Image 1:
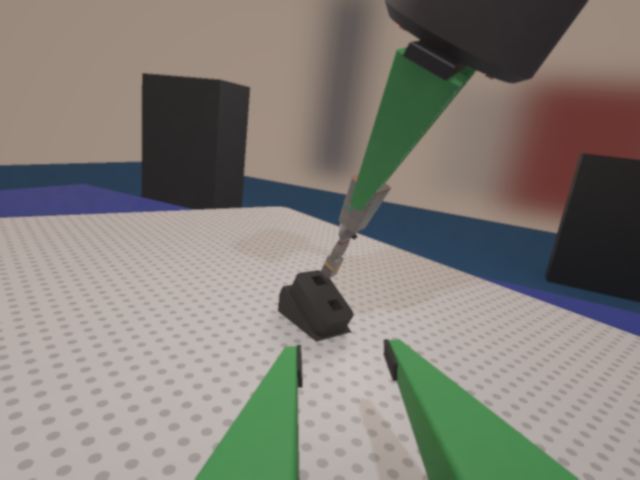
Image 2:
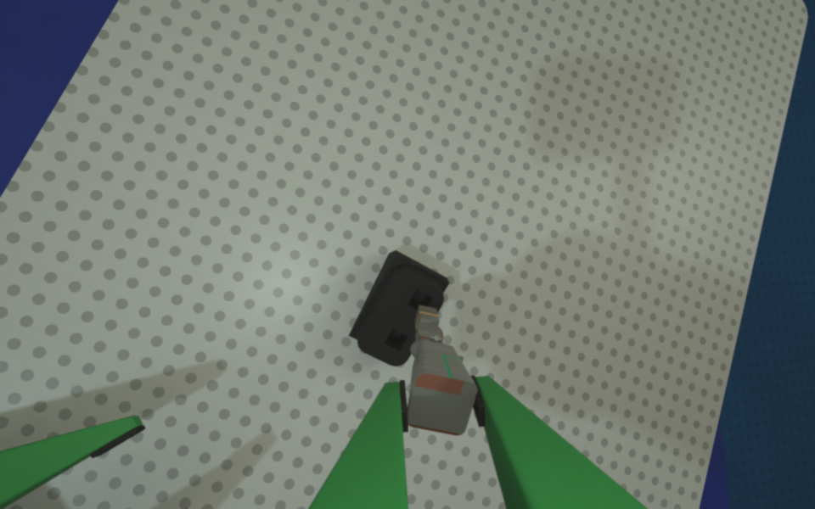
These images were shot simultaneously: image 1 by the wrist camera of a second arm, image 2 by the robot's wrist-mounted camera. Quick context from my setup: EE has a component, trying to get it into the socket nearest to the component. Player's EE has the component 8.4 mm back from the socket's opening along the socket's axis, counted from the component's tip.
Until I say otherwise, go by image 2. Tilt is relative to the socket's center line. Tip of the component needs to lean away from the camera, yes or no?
No

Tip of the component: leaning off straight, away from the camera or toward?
Away

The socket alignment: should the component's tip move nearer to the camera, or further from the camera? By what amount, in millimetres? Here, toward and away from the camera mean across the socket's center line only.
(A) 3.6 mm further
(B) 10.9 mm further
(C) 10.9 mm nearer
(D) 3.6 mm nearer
D

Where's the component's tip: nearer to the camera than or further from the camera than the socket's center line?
further

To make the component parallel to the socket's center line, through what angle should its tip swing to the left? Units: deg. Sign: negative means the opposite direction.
2.2

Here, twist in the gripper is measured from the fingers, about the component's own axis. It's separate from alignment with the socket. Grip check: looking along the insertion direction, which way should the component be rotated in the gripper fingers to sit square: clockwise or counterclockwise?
Counterclockwise

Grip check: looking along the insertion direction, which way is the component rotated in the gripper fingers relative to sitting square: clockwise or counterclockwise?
Clockwise

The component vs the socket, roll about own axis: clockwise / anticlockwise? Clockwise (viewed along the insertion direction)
anticlockwise

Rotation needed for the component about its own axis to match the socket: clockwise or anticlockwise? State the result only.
clockwise
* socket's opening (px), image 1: (318, 280)
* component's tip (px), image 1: (328, 273)
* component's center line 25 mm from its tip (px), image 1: (340, 247)
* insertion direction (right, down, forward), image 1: [-0.36, 0.74, 0.56]
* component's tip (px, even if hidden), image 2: (425, 314)
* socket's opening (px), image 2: (420, 301)
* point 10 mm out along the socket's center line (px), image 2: (422, 309)
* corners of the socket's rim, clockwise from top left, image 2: (416, 289), (432, 298), (423, 313), (407, 305)
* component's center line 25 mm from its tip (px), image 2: (429, 336)
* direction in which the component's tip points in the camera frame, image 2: [-0.03, -0.25, 0.97]
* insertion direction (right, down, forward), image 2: [-0.08, -0.28, 0.96]
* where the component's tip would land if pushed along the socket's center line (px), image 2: (423, 307)
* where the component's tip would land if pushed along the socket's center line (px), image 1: (323, 281)

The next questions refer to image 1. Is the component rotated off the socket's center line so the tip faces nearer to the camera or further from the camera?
further

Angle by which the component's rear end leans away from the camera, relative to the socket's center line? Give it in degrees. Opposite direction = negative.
-2.4
